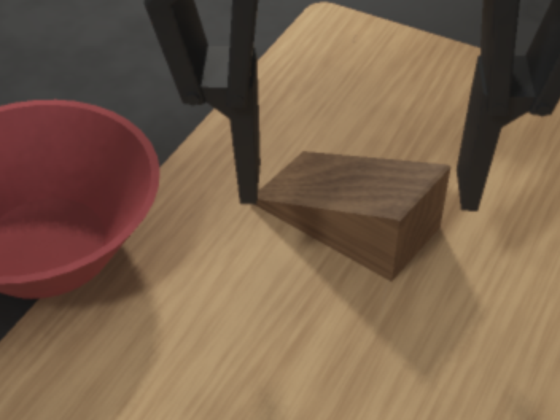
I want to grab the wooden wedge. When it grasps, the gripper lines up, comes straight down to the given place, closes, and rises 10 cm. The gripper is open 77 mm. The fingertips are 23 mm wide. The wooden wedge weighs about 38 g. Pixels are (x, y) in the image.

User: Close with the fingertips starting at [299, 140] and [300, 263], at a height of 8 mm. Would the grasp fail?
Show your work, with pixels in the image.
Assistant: Way in: clear.
The fingers overlap it by 15 mm from their tips.
They meet a corner or a slope.
That's too steep for friction to hold.
Answer: Yes.
